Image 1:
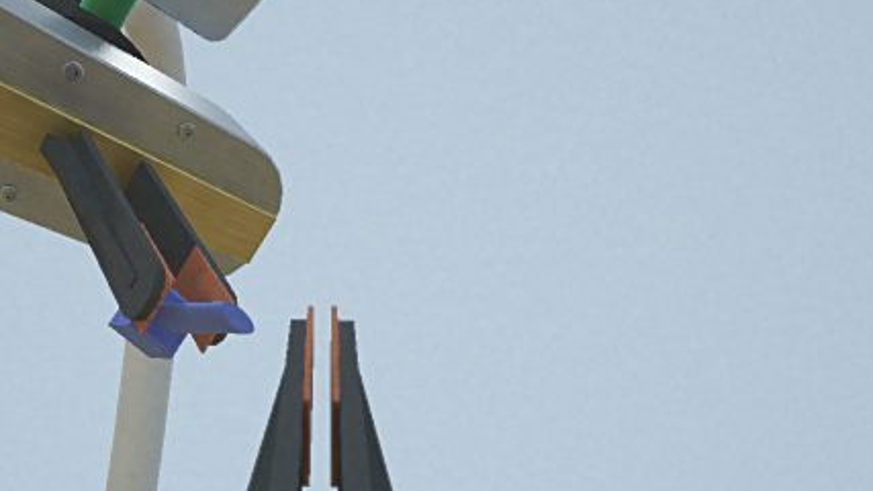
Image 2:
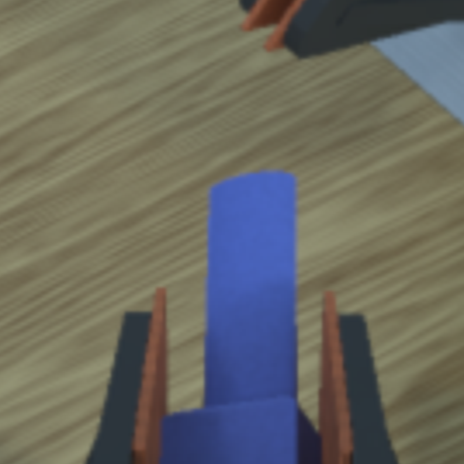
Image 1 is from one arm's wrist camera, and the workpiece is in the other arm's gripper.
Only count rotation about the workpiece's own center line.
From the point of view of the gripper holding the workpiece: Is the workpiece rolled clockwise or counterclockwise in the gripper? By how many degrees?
counterclockwise, 20 deg

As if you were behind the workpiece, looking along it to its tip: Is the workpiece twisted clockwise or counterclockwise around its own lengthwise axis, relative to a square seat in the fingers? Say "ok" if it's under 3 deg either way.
counterclockwise

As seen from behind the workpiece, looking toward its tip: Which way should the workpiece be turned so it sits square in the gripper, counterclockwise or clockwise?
clockwise

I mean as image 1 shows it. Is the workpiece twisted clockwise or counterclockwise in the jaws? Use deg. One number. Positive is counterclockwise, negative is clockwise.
-20

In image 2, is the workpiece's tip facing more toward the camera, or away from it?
away
